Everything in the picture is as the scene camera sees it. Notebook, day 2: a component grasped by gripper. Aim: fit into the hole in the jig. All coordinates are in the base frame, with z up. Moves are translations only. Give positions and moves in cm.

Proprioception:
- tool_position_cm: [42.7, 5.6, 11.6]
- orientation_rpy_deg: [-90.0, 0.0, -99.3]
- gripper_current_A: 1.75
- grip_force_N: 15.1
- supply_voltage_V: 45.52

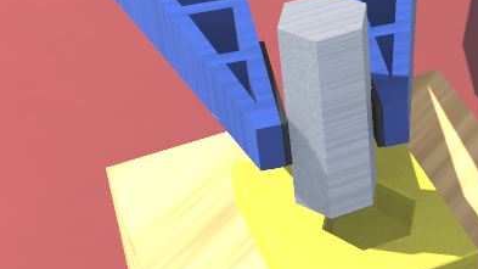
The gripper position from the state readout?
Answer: [42.7, 5.6, 11.6]
